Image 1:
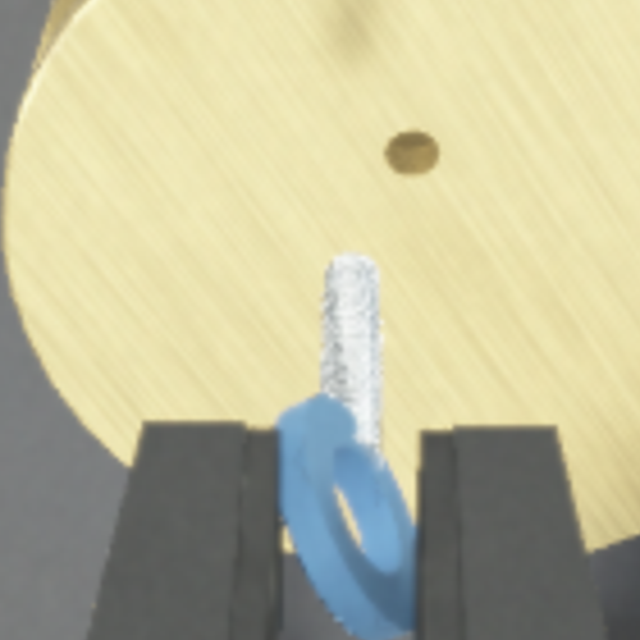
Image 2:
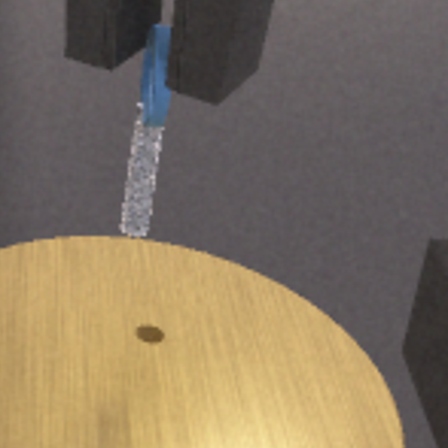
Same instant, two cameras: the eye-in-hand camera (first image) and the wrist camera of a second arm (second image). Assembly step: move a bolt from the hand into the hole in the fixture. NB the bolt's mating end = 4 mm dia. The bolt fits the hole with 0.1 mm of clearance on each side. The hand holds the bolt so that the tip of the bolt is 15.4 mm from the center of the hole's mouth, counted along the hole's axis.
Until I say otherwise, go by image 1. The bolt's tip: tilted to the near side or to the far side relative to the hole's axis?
Far side
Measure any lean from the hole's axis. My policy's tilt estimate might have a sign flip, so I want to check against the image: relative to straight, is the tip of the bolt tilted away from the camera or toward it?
The tip is tilted away from the camera.
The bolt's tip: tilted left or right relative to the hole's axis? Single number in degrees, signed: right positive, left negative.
0.0
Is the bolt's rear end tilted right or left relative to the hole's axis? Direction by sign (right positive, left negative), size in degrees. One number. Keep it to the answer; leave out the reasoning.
0.0
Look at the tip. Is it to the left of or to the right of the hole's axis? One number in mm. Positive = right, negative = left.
-4.5
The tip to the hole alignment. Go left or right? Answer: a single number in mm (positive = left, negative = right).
-4.5
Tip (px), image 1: (351, 275)
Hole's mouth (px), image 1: (412, 153)
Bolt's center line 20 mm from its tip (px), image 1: (349, 469)
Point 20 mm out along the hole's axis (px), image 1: (418, 322)
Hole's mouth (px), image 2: (150, 334)
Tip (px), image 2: (133, 230)
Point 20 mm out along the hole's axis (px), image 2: (165, 213)
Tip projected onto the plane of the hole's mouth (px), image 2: (123, 321)
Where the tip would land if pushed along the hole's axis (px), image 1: (353, 149)
